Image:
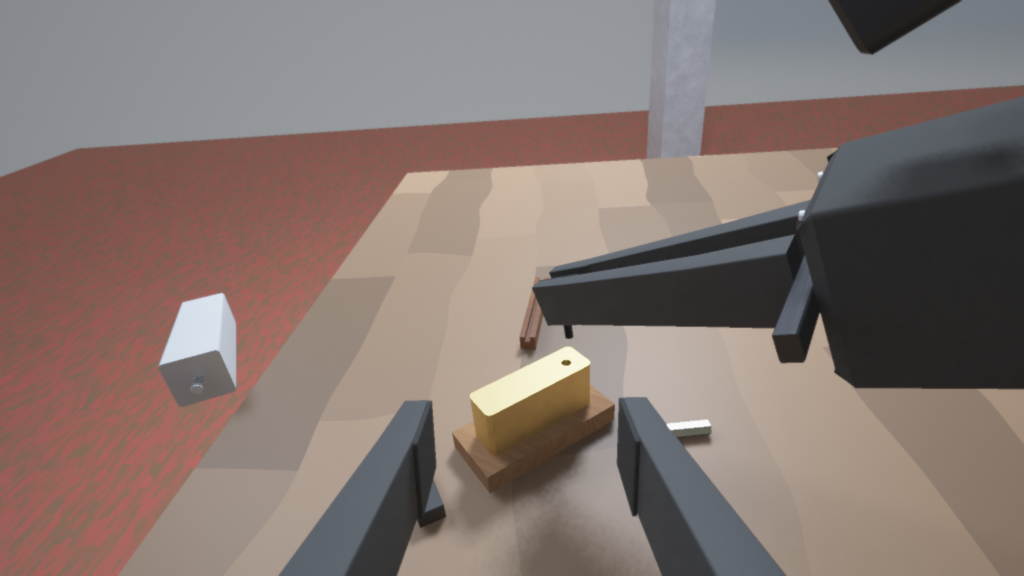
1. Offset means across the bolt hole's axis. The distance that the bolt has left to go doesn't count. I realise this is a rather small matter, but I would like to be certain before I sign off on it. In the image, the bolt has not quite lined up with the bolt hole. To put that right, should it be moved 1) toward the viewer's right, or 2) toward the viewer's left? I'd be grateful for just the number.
2
